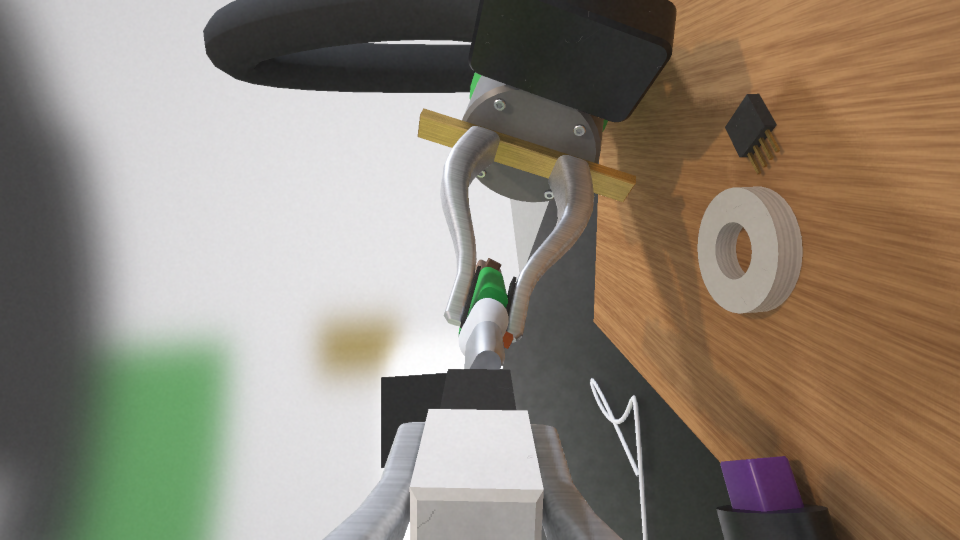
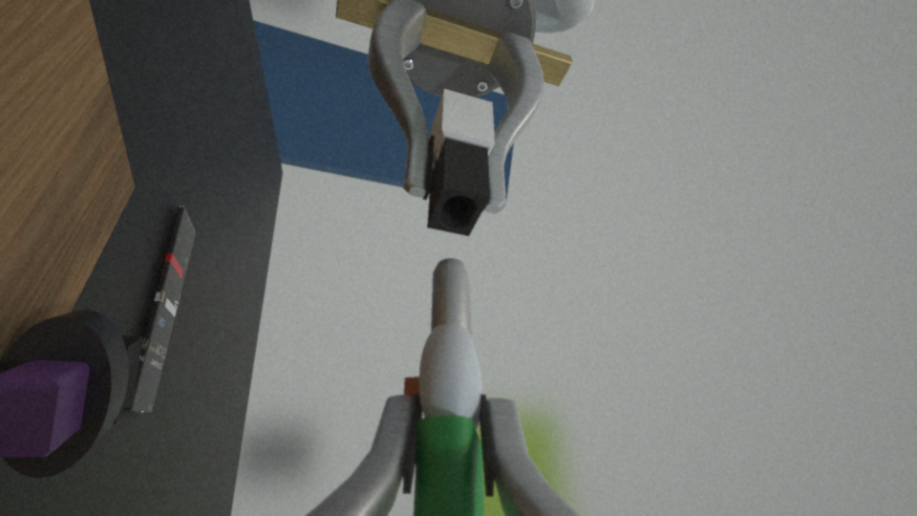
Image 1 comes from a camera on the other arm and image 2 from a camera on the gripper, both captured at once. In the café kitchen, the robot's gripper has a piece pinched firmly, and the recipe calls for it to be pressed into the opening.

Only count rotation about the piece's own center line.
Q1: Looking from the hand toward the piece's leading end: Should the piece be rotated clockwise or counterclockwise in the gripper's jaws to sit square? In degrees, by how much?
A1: 10 degrees clockwise

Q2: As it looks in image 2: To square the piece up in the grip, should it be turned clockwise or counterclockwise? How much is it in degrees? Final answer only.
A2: 10 degrees clockwise

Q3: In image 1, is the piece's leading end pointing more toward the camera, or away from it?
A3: toward

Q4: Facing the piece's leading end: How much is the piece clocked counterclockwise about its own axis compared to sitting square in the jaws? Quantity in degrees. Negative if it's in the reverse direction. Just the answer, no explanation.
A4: -10
